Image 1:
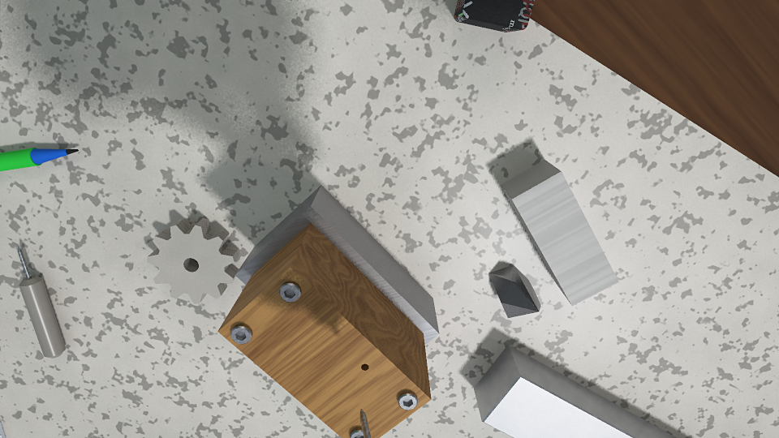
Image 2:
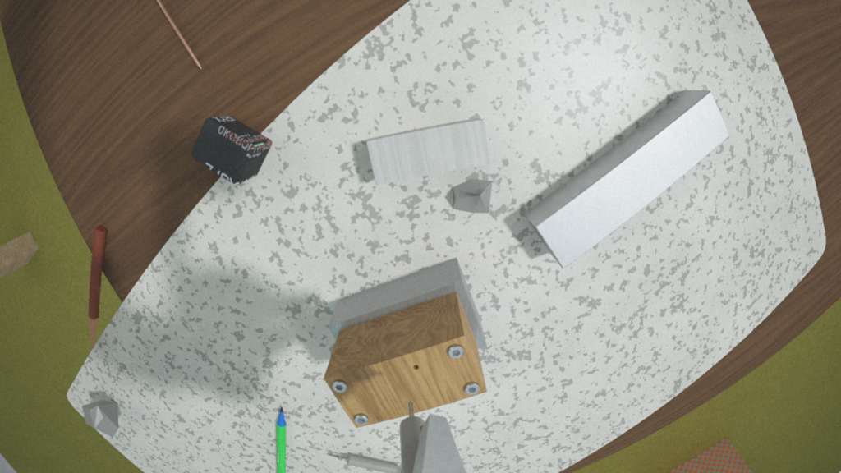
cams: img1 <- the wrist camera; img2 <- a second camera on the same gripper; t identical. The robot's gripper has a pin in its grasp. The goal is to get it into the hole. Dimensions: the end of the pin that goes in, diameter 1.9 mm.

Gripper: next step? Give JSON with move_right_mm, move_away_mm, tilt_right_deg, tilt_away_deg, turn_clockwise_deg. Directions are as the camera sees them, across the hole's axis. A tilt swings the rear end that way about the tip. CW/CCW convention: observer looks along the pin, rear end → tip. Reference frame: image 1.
{"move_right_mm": 0.1, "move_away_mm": 2.1, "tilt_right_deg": -12, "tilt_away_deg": 1, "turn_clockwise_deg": 0}
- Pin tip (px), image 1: (361, 409)
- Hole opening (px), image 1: (365, 367)
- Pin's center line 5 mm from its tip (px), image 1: (364, 421)
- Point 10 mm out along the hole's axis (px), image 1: (363, 387)
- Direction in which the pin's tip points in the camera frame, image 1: [-0.20, -0.31, 0.93]
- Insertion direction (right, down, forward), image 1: [0.00, -0.32, 0.95]
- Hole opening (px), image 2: (416, 367)
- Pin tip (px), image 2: (410, 400)
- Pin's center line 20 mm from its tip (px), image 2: (413, 430)
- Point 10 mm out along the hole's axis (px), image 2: (415, 382)
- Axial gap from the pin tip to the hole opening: 22.1 mm
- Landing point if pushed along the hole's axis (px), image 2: (411, 365)
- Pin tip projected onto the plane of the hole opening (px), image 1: (365, 361)
